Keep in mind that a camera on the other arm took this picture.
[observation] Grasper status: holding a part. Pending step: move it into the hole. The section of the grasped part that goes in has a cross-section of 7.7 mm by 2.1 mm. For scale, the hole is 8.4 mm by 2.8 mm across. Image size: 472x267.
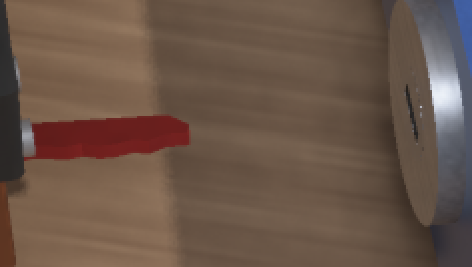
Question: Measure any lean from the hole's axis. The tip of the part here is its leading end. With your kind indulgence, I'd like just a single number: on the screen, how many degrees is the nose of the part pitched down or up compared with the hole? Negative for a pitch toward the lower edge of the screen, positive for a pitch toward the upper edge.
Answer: -3°
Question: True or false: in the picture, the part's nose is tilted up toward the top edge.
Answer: False
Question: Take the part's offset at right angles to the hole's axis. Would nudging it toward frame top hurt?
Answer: Yes
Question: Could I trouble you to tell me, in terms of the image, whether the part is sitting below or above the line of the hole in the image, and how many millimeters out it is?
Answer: Above, 0.7 mm
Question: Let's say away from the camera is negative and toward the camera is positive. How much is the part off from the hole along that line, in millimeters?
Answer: +4.5 mm
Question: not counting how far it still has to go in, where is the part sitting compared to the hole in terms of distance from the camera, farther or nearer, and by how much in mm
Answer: nearer, 4.5 mm
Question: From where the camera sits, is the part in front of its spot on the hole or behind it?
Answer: in front
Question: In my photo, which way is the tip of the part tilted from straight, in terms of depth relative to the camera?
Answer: Toward the camera
